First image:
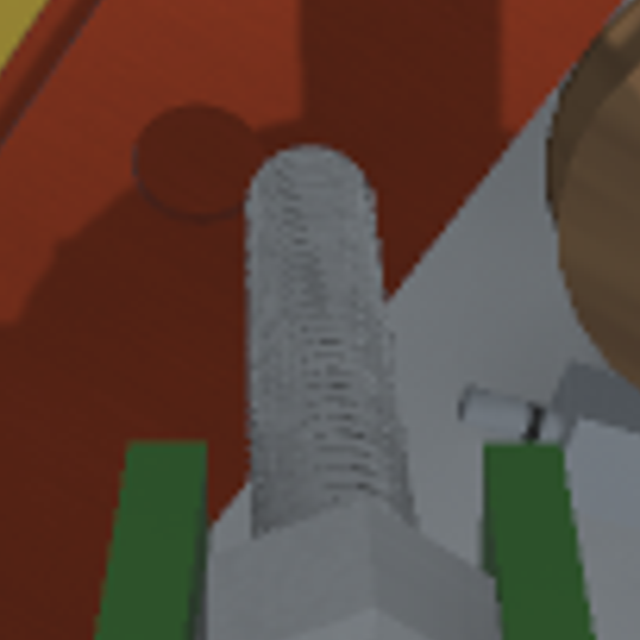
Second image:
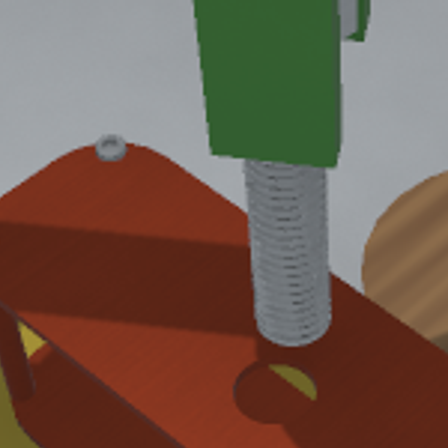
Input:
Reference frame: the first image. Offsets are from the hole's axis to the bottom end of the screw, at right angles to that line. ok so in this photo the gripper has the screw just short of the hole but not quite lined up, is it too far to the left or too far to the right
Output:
too far to the right
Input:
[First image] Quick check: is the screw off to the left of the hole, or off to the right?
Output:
It's off to the right.
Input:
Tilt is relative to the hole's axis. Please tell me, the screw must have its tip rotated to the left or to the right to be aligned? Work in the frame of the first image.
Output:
To the right.
